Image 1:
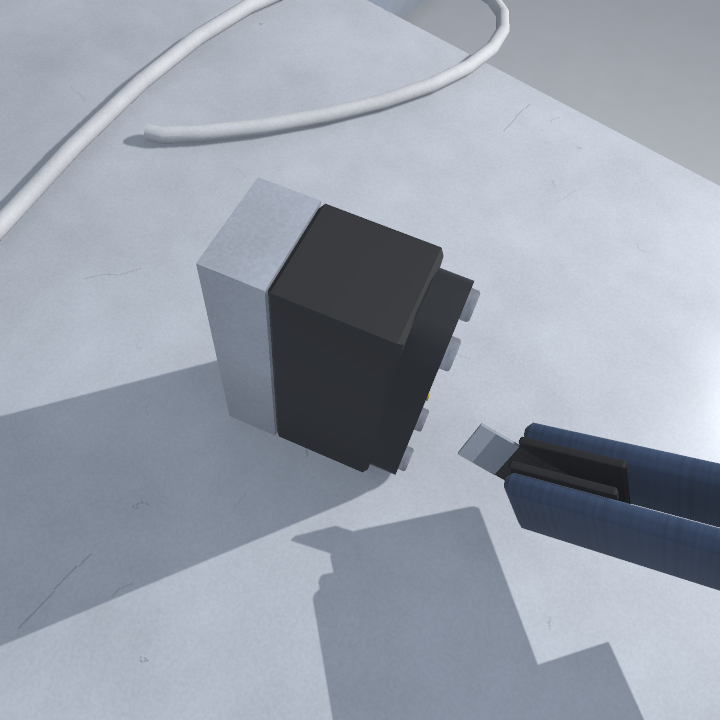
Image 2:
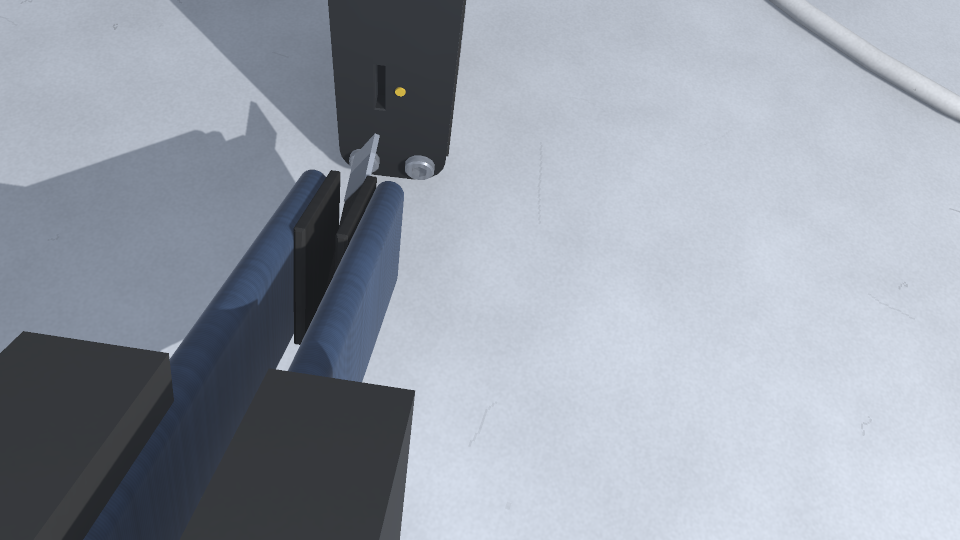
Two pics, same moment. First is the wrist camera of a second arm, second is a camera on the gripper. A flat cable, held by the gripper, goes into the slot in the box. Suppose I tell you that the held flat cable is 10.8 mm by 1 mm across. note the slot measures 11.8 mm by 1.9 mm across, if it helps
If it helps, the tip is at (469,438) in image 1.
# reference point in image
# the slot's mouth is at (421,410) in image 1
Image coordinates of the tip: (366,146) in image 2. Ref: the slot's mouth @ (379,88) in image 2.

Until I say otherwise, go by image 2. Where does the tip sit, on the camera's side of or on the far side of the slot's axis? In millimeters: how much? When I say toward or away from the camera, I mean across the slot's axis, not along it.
Far side, 2.5 mm
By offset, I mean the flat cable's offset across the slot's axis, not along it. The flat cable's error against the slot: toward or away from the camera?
Away
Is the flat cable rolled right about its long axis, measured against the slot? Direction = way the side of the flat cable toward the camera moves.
Yes
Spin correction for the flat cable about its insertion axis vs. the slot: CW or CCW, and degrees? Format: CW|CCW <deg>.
CCW 24
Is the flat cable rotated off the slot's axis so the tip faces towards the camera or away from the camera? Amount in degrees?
Towards, 10 degrees
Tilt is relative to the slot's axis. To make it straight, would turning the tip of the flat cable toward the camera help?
No
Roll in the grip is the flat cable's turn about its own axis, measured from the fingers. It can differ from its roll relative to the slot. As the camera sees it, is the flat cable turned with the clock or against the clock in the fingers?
with
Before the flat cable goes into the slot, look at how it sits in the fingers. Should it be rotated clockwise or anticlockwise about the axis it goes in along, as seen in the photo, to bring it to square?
It should be rotated anticlockwise.
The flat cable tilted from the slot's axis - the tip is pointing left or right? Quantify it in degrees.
Right, 2 degrees
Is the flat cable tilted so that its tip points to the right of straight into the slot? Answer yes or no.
yes
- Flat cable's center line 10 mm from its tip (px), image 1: (506,460)
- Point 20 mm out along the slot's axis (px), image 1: (502,444)
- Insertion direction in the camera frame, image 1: [-0.92, -0.37, 0.12]
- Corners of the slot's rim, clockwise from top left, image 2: (374,65), (384,66), (384,109), (375,108)
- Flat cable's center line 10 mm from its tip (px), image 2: (356,192)
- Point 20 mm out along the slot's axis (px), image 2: (364,168)
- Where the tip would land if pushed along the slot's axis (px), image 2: (375,96)
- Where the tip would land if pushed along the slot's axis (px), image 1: (418,417)
